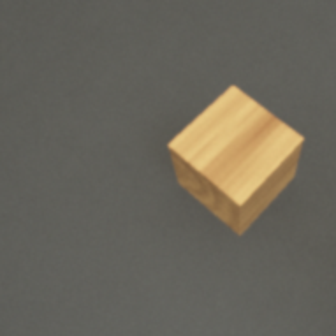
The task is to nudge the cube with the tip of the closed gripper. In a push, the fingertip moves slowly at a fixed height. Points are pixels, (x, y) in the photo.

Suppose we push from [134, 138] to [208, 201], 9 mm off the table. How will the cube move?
It slides, and turns counterclockwise by about 65° (seen from above).
